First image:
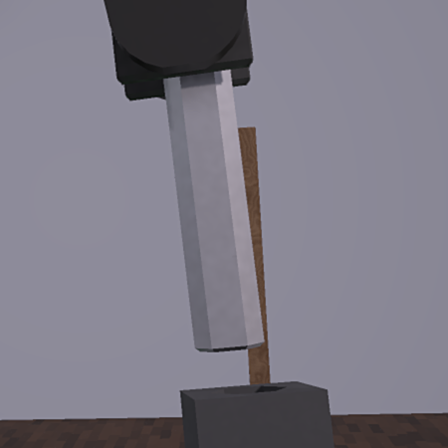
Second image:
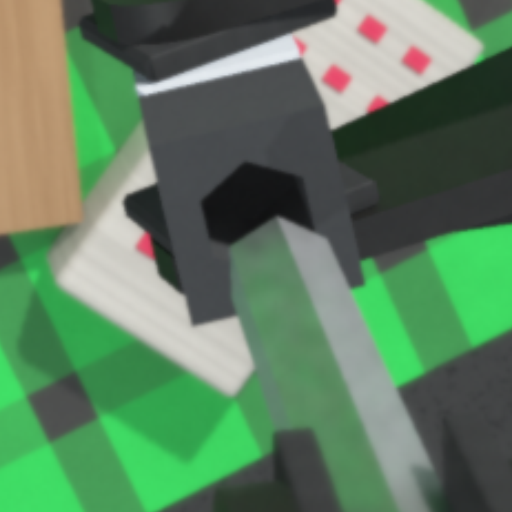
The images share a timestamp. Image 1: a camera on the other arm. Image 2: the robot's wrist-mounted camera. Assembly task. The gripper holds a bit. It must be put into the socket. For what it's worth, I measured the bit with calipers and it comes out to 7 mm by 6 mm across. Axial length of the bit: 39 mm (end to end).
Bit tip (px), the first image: (229, 349)
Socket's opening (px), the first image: (248, 389)
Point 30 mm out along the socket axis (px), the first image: (219, 101)
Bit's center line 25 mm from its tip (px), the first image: (200, 107)
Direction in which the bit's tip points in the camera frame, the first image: [0.10, 0.99, -0.11]
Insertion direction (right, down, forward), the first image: [0.08, 0.99, -0.14]
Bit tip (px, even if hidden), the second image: (278, 266)
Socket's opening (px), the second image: (257, 217)
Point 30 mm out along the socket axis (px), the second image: (338, 465)
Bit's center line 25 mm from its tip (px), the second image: (367, 492)
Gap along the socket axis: 4.2 mm
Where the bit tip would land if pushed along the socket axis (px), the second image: (268, 238)
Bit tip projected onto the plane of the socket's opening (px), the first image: (234, 391)

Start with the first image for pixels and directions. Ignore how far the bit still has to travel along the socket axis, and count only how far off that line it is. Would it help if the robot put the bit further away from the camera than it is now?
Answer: Yes

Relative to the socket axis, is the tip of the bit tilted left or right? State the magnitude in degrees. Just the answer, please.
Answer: Right, 1.2 deg

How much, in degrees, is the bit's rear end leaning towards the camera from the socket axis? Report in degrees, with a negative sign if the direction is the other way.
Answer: 1.9

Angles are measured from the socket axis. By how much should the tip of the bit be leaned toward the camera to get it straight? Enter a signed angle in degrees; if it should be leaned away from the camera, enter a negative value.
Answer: 1.9°

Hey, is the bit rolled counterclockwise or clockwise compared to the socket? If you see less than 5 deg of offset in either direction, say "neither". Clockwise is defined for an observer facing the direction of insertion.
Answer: Clockwise
